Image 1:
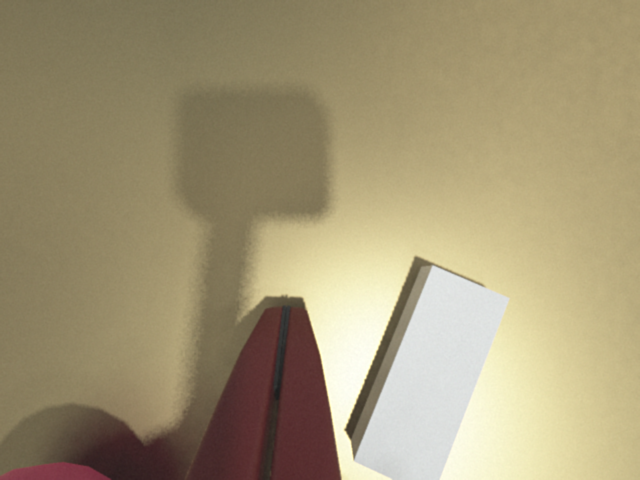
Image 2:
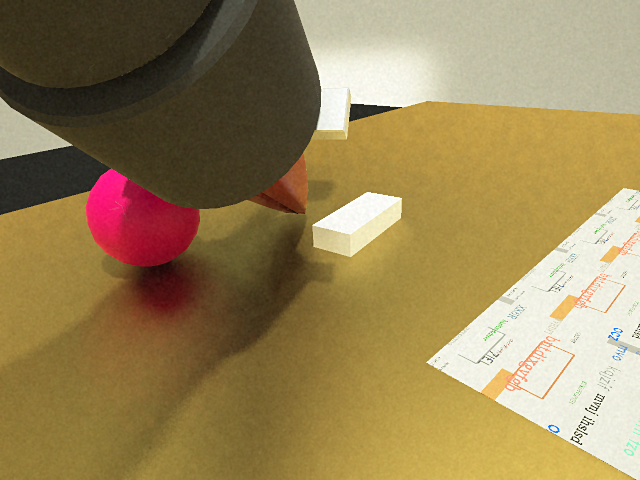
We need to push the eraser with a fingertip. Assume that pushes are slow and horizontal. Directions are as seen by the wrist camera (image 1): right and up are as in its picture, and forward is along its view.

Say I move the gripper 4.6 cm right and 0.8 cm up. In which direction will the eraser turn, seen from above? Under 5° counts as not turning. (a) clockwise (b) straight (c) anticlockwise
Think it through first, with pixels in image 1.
The push goes from (287, 312) to (456, 283).
In image 1, it goes mostly right.
The center of mass is at (426, 372).
The push's line passes above the center of mass.
Pushing right, above the center of mass, turns it clockwise.
Answer: a
